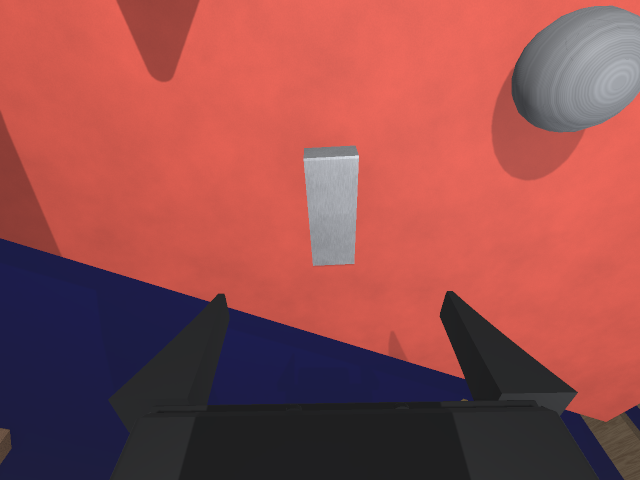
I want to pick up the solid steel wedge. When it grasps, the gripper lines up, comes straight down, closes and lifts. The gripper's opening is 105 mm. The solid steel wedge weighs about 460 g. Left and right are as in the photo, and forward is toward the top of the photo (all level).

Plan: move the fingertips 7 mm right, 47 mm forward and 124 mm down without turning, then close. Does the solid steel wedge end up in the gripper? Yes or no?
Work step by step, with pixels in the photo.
Open fingertips: (264, 133) and (409, 133)
Their height above the table: 13 mm
Way in: clear.
Between the pads: nothing. They close 4 mm to the side of it.
Answer: No

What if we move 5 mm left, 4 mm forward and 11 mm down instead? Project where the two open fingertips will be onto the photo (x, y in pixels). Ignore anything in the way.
(220, 284) and (428, 282)

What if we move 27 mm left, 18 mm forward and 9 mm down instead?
(169, 264) and (389, 262)

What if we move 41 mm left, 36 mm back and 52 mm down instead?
(191, 288) and (346, 287)

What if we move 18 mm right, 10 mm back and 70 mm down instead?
(279, 240) and (432, 239)

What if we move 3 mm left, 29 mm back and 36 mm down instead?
(242, 297) and (409, 295)

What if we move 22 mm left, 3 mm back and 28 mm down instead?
(199, 273) and (386, 271)

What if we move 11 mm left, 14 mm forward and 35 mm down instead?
(217, 241) and (408, 240)

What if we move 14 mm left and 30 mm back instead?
(210, 345) and (405, 343)
